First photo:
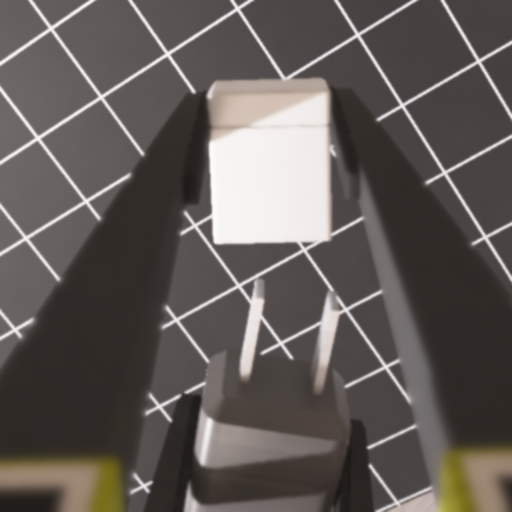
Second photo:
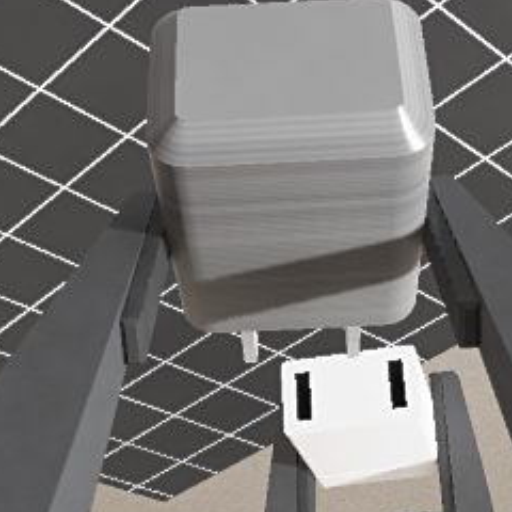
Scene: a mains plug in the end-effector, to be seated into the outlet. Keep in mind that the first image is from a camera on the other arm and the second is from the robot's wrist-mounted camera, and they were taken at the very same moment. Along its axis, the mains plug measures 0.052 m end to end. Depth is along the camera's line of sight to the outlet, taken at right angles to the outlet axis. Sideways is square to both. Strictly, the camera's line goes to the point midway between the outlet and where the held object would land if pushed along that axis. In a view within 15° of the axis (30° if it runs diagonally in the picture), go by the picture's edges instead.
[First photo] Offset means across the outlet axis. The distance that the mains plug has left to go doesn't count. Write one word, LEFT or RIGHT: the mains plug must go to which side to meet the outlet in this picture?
LEFT
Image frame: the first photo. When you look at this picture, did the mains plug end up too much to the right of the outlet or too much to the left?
right
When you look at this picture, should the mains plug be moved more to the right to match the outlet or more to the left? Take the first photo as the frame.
left
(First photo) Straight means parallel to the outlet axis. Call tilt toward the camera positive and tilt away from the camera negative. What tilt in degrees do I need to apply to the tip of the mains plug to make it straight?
-4°
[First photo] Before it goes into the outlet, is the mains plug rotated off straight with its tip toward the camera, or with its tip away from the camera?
It's rotated with its tip toward the camera.
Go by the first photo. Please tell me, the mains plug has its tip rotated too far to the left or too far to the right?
Too far to the right.
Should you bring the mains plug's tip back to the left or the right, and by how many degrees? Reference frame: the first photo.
The left, 11°
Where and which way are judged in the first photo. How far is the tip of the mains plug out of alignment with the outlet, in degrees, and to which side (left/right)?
11 degrees, right
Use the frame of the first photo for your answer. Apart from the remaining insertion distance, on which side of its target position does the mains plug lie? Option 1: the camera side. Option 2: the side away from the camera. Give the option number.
2
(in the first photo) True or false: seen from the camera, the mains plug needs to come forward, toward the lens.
True
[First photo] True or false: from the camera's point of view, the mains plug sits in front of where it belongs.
False
